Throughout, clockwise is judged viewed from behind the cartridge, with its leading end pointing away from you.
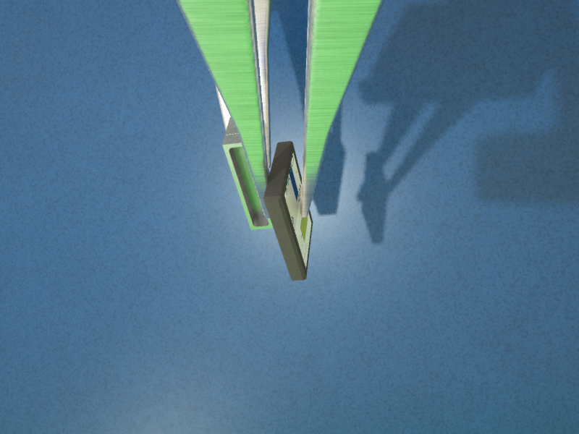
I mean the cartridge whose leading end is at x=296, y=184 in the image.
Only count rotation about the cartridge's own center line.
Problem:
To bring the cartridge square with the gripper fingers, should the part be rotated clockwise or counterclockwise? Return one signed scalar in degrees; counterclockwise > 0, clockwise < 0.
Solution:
-12
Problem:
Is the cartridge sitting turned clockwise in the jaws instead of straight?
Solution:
No
